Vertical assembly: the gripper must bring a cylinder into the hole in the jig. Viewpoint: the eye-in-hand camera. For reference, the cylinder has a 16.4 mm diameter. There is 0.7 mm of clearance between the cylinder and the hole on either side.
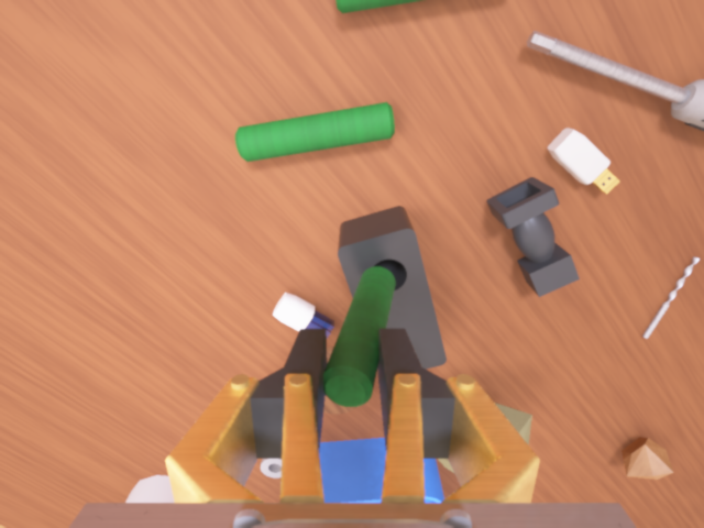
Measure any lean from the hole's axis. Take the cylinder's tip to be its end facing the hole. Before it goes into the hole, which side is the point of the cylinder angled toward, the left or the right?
It's angled toward the right.
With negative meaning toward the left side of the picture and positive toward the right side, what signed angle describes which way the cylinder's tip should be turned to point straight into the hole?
-11.1°
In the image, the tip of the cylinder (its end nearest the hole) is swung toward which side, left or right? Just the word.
right
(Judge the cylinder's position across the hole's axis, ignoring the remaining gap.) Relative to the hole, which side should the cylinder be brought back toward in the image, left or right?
Right
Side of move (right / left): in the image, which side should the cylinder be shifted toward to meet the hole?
Right
